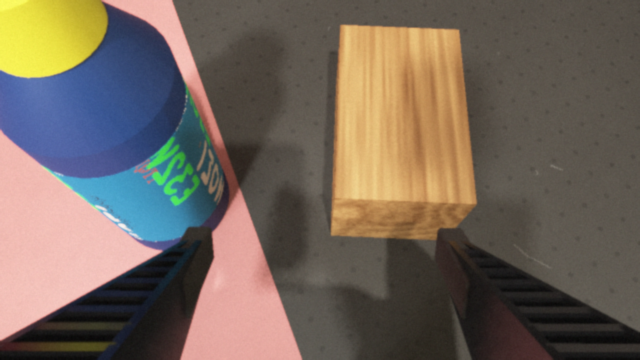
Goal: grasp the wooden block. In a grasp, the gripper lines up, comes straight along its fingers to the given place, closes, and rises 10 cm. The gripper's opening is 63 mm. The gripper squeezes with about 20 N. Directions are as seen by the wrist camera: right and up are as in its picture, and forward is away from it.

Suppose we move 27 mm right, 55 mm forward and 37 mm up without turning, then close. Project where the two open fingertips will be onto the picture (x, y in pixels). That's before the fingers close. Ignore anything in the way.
(312, 132) and (467, 133)

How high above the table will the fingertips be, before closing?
31 mm

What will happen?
It's held firmly, and lifts cleanly.

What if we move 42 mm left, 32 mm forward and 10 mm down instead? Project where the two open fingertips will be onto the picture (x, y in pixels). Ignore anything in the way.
(114, 257) and (293, 258)

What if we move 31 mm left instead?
(104, 242) and (327, 243)

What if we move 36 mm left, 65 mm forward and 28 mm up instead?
(164, 155) and (313, 156)
